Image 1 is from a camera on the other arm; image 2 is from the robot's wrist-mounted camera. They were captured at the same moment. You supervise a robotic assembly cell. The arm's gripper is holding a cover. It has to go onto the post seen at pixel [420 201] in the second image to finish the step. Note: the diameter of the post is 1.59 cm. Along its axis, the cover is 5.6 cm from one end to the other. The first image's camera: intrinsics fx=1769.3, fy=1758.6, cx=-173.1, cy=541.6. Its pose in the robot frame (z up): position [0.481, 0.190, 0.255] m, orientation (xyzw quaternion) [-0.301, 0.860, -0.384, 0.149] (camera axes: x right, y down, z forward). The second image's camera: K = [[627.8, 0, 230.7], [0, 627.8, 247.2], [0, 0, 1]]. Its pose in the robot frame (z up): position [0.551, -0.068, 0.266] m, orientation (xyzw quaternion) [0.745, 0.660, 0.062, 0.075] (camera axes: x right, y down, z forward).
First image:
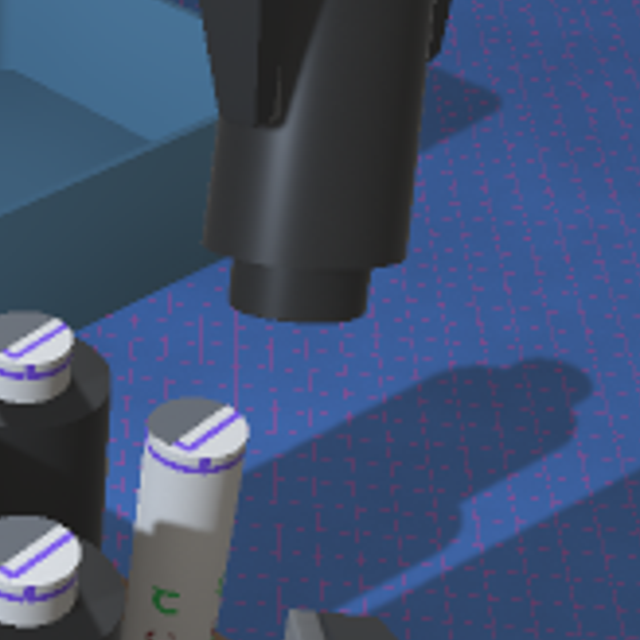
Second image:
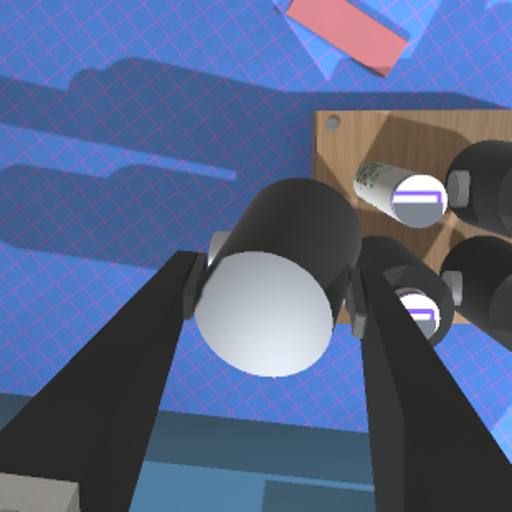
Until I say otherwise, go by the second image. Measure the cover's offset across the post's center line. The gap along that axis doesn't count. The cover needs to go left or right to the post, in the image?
Right

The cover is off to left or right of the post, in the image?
Left

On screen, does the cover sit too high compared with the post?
No

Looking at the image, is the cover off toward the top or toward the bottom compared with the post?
It's off toward the bottom of the image.

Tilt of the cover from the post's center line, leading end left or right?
right

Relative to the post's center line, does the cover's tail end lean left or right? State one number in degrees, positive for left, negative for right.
16

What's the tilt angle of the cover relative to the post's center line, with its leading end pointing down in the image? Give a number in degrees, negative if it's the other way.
-13
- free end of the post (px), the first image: (197, 427)
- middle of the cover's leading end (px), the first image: (296, 308)
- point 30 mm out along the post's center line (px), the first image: (220, 267)
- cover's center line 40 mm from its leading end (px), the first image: (325, 65)
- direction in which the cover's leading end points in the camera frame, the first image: [-0.02, 0.93, 0.36]
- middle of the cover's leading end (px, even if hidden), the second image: (307, 222)
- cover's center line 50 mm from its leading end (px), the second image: (267, 304)
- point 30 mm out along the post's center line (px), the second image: (455, 216)
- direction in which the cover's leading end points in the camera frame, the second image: [0.28, -0.40, 0.87]
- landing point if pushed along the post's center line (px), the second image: (305, 220)
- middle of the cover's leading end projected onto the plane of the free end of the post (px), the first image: (292, 327)
